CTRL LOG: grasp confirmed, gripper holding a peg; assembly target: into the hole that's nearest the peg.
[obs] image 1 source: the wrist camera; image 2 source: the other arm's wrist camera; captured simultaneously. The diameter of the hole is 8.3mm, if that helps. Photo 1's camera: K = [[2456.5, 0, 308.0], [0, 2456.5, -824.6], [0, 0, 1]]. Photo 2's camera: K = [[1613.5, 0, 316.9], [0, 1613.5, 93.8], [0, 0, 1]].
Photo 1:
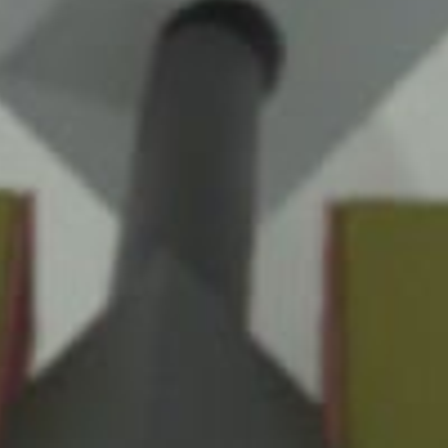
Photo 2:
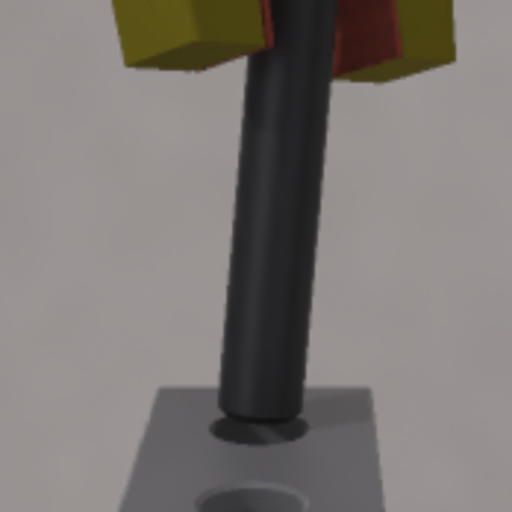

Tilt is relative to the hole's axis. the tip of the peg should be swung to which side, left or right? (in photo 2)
right
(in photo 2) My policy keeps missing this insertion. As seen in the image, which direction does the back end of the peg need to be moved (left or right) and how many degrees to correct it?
Left, 5 degrees
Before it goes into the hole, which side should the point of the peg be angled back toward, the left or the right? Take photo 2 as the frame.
It should be angled back toward the right.
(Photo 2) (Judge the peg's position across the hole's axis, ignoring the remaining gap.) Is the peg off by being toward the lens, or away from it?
Away from the lens, 2 mm.
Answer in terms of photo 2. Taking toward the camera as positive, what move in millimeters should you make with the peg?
2 mm
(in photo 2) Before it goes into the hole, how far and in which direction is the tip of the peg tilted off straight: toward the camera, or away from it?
5° toward the camera
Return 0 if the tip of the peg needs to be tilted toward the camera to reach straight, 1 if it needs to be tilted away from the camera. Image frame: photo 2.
1
